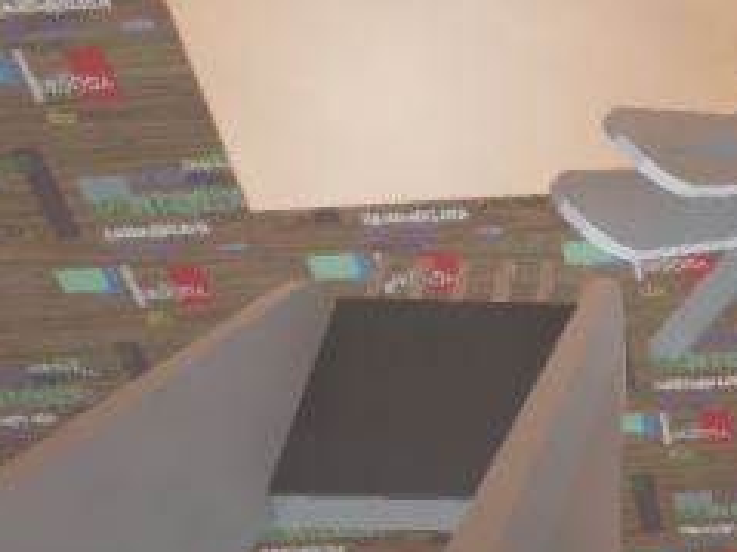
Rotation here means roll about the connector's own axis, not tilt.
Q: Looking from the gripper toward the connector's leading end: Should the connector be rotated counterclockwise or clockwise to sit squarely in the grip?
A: counterclockwise
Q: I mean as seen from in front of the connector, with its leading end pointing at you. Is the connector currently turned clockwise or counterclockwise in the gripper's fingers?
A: counterclockwise
